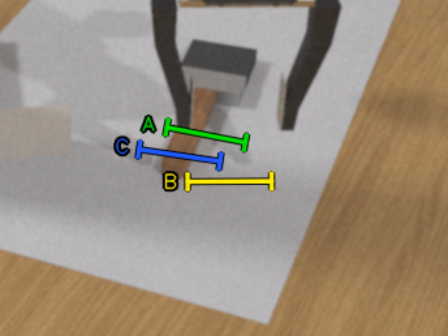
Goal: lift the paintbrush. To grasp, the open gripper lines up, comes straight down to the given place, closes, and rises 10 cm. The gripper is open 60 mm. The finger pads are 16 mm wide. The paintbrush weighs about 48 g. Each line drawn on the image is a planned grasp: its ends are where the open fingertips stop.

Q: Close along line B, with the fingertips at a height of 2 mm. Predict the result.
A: A finger hits the paintbrush on the way in.
